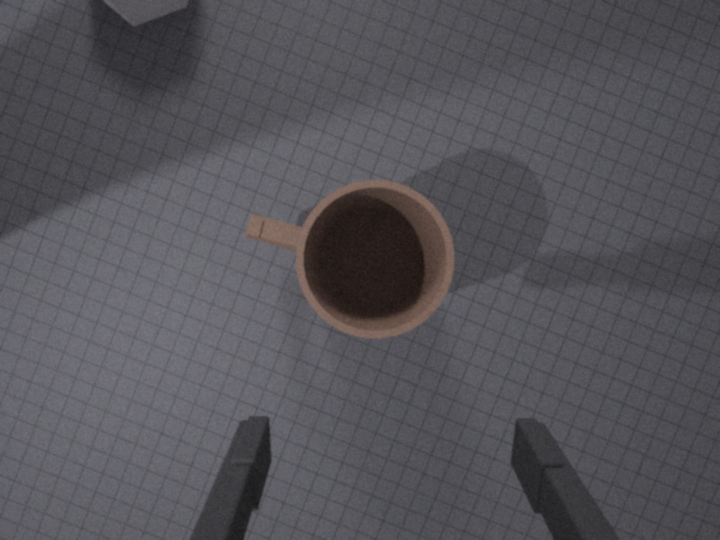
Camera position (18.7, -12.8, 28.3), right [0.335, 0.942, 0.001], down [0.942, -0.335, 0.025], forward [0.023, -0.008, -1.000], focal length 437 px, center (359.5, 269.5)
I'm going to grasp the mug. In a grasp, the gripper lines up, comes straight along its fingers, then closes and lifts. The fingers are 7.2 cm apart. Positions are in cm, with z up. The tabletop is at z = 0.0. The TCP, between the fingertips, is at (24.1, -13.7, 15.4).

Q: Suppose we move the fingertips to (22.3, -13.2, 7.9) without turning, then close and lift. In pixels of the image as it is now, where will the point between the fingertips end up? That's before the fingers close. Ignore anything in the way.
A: (377, 333)

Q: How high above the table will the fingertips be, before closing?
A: 7.9 cm

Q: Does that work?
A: No.
